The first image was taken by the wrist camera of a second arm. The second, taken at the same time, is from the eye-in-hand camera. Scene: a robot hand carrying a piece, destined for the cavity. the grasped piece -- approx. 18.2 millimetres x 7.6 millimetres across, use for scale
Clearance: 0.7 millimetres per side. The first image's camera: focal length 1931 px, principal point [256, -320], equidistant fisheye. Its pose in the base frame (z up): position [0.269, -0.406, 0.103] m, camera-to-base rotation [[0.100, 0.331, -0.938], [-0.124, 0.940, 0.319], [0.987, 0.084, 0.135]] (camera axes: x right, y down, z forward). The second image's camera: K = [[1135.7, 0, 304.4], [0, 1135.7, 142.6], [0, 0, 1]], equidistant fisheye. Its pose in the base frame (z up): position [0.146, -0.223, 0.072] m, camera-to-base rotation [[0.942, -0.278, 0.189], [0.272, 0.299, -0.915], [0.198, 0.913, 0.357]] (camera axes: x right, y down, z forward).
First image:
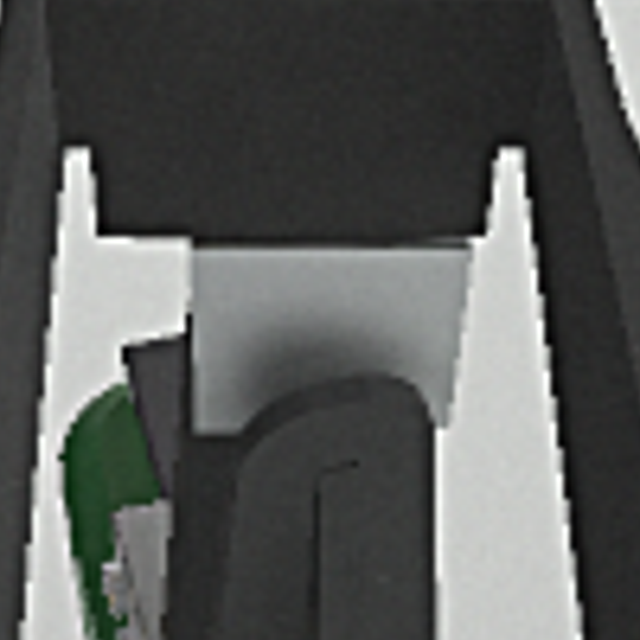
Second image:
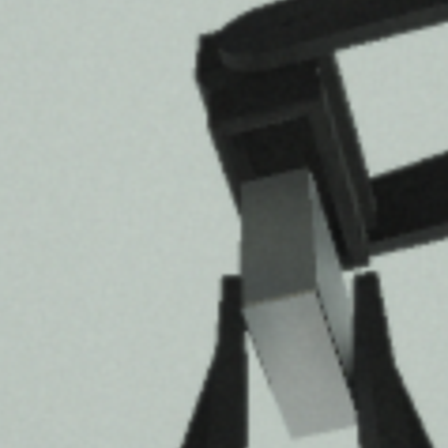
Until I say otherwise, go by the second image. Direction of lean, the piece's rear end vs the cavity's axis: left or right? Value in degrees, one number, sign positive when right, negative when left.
0
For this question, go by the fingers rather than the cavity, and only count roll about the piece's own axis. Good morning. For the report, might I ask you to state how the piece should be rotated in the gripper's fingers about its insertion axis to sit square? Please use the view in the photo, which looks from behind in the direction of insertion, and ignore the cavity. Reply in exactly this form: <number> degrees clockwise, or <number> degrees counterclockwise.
15 degrees clockwise
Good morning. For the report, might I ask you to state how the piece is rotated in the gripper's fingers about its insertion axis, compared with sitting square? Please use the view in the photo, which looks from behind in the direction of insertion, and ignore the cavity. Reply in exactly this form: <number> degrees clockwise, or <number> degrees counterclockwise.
15 degrees counterclockwise
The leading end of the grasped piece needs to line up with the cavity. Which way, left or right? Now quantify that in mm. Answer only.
0 mm
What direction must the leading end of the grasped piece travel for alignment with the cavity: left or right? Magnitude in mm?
0 mm
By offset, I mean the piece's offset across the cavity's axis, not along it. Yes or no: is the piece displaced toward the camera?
No
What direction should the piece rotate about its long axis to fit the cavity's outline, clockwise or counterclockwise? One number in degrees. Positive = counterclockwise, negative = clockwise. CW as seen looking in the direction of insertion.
0
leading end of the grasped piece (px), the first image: [330, 202]
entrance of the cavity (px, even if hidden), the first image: [291, 162]
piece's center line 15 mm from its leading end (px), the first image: [324, 334]
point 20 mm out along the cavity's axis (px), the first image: [287, 342]
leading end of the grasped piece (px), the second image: [297, 240]
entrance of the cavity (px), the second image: [291, 200]
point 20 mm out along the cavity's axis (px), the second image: [297, 307]
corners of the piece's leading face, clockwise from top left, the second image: [241, 182], [309, 165], [348, 294], [286, 309]
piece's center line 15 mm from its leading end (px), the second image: [301, 323]
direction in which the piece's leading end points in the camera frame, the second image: [-0.03, -0.50, 0.87]
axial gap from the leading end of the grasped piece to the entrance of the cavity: 4 mm
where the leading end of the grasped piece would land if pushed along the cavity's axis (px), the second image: [296, 218]
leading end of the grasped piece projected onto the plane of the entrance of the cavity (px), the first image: [332, 159]
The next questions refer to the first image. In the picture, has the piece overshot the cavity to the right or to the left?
It has overshot to the right.
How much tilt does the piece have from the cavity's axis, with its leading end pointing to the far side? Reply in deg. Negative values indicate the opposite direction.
0
